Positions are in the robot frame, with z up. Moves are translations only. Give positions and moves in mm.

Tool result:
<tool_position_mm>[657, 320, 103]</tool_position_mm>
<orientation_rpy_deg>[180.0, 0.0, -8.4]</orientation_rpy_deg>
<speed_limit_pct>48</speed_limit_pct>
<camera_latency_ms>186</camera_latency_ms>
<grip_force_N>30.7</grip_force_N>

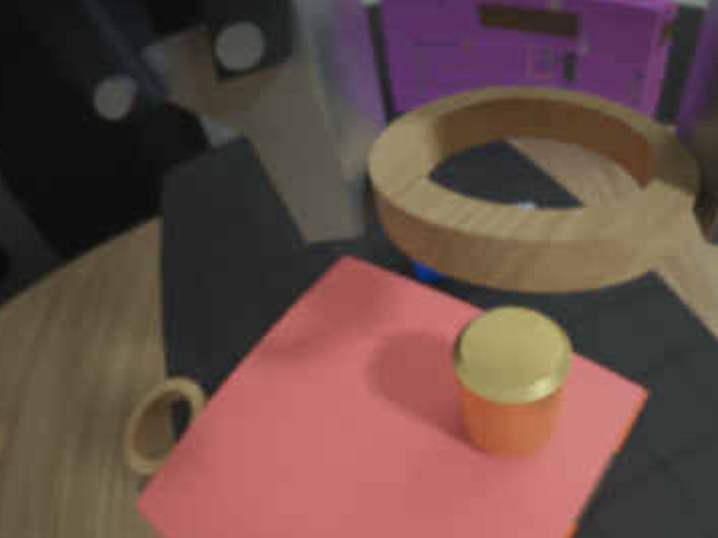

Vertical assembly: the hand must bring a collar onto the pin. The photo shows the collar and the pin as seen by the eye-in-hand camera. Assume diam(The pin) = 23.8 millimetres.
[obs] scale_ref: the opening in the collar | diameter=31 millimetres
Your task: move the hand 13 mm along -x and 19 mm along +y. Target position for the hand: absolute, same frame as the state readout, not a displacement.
[644, 339, 103]
